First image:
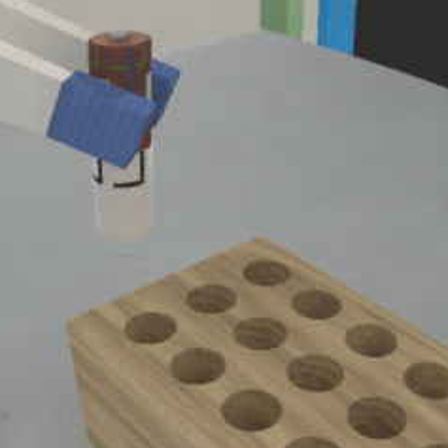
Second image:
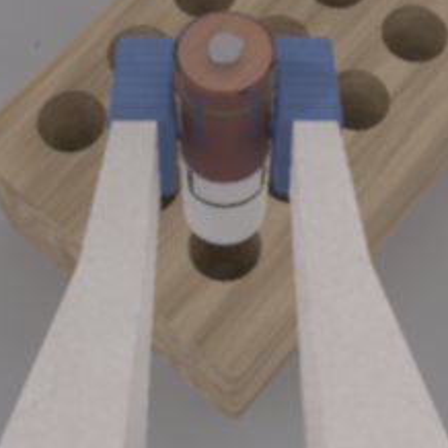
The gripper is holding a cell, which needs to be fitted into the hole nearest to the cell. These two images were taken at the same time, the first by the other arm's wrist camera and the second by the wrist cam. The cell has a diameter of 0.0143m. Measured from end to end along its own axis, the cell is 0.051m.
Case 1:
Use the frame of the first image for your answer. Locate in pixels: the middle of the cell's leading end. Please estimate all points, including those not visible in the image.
(124, 226)
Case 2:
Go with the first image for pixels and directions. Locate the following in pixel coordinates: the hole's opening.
(150, 327)
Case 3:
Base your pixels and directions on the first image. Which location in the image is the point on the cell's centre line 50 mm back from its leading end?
(119, 38)
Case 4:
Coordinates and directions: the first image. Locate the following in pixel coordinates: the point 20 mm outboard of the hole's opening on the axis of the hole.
(144, 267)
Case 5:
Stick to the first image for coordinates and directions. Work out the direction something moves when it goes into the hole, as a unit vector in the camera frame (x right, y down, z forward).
[0.00, 0.73, 0.69]
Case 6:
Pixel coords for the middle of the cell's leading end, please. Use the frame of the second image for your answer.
(224, 206)
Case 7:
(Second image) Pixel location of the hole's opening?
(224, 246)
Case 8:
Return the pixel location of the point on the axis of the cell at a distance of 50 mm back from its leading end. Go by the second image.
(224, 51)
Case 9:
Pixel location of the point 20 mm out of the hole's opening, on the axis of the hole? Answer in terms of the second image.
(223, 209)
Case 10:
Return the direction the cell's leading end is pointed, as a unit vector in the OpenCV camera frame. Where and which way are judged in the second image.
[0.00, 0.54, 0.84]
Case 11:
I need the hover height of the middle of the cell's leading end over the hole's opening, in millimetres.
32.5 mm
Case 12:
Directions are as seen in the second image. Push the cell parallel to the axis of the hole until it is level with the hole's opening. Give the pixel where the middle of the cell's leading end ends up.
(227, 266)
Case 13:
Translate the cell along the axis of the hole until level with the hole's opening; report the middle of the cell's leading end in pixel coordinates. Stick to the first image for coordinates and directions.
(135, 327)
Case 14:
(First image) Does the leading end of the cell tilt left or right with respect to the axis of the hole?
Left
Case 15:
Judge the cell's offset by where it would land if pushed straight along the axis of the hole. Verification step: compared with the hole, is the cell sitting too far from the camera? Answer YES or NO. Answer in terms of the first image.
YES
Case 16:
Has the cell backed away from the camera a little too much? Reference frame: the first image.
Yes
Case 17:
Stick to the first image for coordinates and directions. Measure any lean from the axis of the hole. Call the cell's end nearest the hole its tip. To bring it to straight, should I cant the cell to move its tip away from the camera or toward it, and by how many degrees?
Tip toward the camera, 2°
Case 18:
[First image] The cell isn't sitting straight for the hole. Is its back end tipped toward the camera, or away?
Toward
